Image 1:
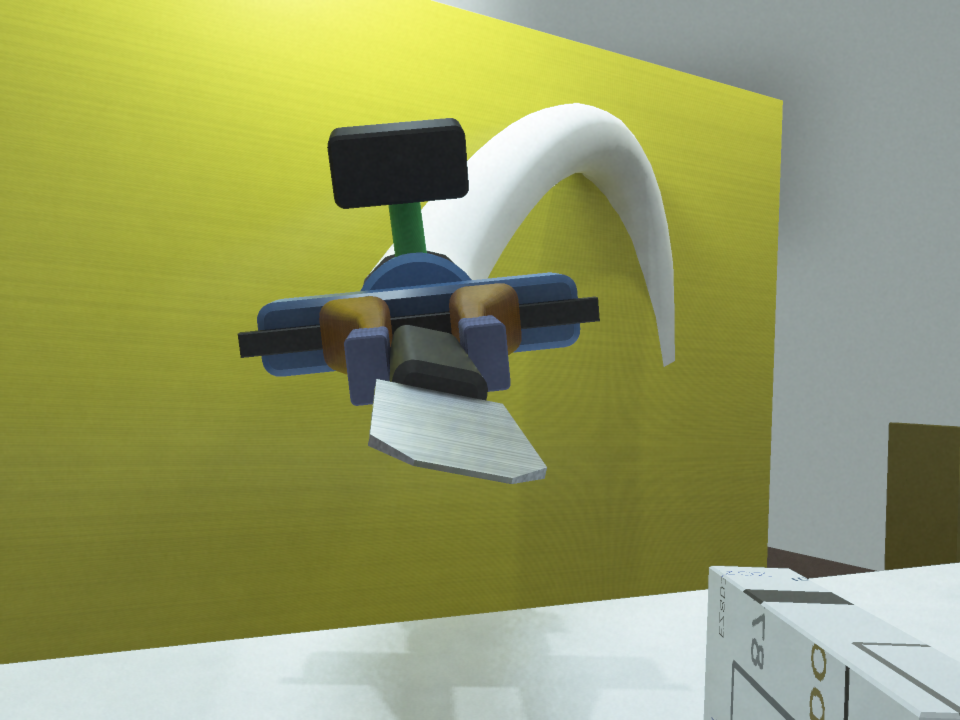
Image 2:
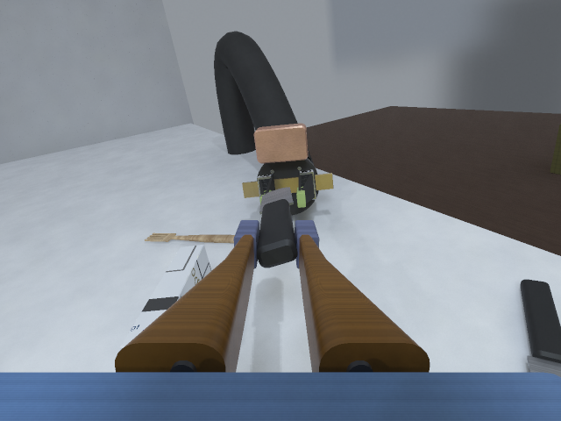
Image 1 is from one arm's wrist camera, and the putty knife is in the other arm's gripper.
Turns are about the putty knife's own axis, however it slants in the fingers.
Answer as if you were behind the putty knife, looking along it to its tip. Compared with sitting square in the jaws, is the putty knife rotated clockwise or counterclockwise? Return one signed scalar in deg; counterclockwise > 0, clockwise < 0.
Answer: 17
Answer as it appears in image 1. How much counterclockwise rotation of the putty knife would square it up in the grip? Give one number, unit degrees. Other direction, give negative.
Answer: 17
